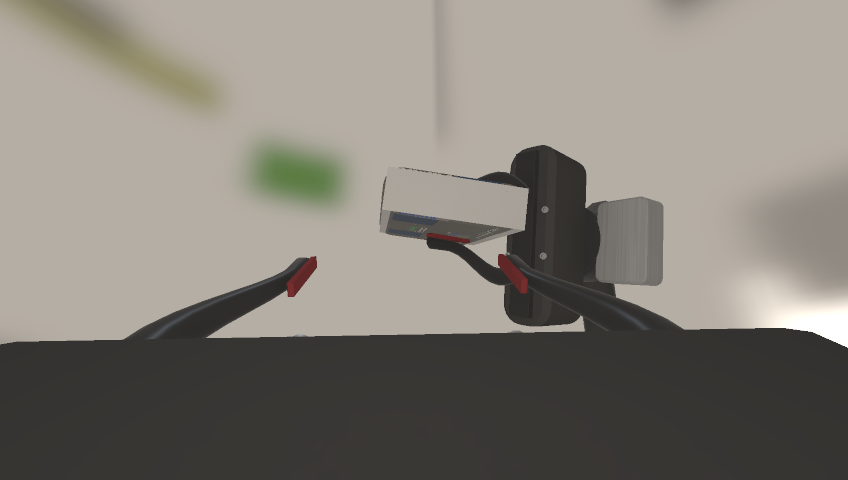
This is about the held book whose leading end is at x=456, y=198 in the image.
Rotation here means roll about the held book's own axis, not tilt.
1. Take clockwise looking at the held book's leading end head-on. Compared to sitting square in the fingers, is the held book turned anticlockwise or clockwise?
Clockwise

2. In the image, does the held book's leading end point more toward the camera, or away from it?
Toward

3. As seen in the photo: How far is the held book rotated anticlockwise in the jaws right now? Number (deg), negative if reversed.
-3.3
